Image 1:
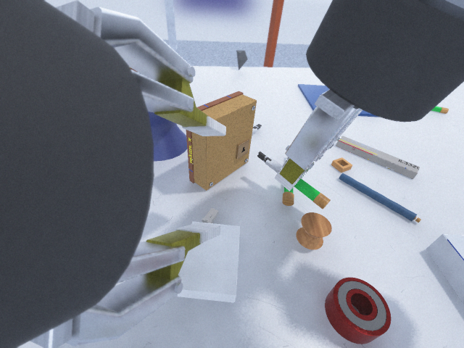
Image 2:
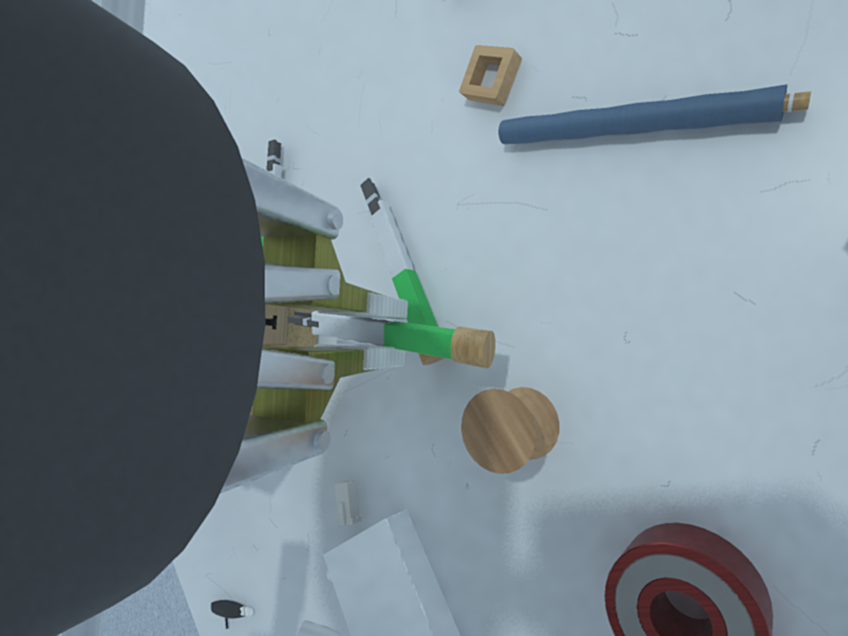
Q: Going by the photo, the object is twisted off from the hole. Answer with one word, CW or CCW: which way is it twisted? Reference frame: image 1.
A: CCW

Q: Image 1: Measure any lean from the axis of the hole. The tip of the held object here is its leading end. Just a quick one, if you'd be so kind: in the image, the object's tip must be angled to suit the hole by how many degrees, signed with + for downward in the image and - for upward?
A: +8°

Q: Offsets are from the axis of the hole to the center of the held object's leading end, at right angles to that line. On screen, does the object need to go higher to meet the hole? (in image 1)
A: No

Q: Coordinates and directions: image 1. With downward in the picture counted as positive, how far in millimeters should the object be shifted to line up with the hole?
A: +4 mm

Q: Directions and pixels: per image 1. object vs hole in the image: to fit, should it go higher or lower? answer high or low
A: low

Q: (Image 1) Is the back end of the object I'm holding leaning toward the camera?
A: No.

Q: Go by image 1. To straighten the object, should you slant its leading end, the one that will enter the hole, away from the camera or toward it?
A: away

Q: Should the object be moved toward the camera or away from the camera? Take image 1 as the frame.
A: away from the camera

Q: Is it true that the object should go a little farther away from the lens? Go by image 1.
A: Yes
